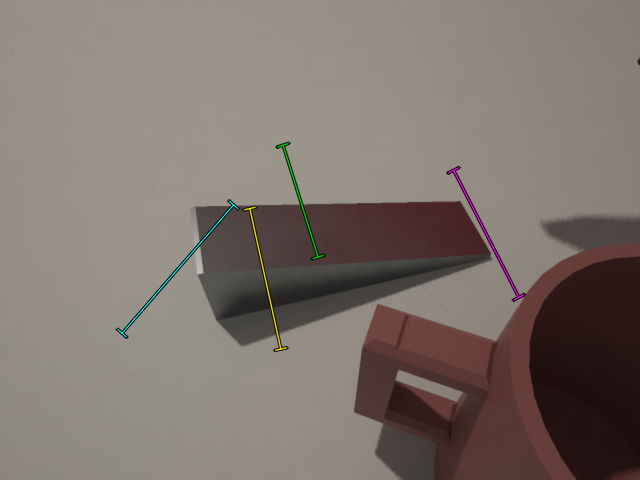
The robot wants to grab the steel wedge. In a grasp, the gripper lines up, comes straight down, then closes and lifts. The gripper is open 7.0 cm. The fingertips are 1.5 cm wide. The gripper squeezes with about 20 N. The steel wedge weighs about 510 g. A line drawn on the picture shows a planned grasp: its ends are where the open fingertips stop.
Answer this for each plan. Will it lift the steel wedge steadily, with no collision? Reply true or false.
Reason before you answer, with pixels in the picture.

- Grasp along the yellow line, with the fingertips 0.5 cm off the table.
Open fingertips: [249, 208] and [280, 349]
Way in: clear.
The fingers overlap it by 2.4 cm from their tips.
Width at the pads: 3.0 cm
Once gripped, the pads press on it head-on.
Weight: about 510 g
Center of mass: [310, 250], 2.0 cm horizontally from the middle of where it's gripped
The pads can hold that.
Answer: true
